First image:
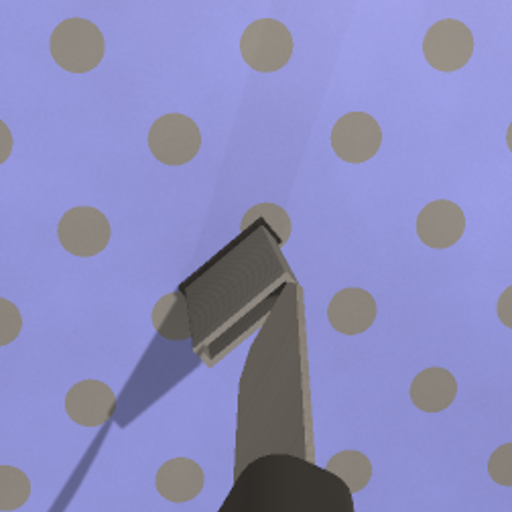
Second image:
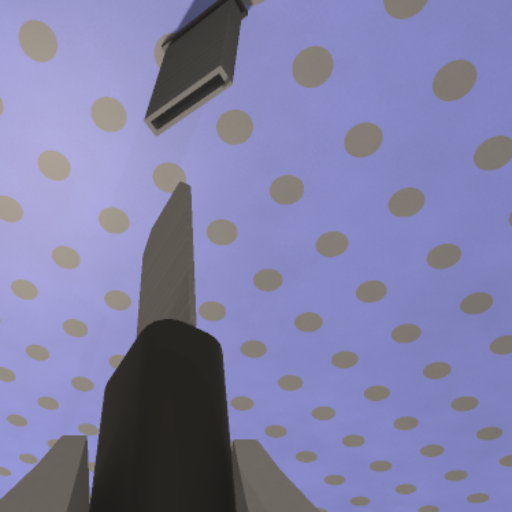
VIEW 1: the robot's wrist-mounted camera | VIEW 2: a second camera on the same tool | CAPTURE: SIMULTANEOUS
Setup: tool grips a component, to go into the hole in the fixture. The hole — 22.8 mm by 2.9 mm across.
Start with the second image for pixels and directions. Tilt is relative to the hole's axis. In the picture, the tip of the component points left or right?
left
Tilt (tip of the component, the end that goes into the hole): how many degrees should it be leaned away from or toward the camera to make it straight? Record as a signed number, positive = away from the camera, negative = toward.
-9°
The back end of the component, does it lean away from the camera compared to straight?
No
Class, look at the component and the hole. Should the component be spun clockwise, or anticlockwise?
clockwise
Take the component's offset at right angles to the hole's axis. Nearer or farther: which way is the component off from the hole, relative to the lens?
Farther
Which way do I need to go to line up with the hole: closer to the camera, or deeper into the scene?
Closer to the camera.
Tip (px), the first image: (270, 315)
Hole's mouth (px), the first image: (247, 320)
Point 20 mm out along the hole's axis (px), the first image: (257, 352)
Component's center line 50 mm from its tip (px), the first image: (270, 478)
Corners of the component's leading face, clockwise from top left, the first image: (287, 281), (291, 282), (253, 348), (250, 346)
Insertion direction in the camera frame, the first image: [-0.12, -0.23, 0.97]
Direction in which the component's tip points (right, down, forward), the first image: [0.00, -0.37, 0.93]
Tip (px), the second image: (166, 206)
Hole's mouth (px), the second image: (186, 103)
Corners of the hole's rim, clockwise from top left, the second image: (150, 121), (219, 73), (225, 82), (156, 130)
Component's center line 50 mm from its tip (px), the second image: (162, 331)
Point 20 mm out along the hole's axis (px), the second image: (177, 142)
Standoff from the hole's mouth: 31.2 mm
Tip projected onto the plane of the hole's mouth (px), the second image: (181, 140)
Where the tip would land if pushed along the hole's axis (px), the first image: (252, 270)
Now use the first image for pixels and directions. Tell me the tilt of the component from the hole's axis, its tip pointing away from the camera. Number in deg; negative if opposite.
-6
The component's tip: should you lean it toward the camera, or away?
away
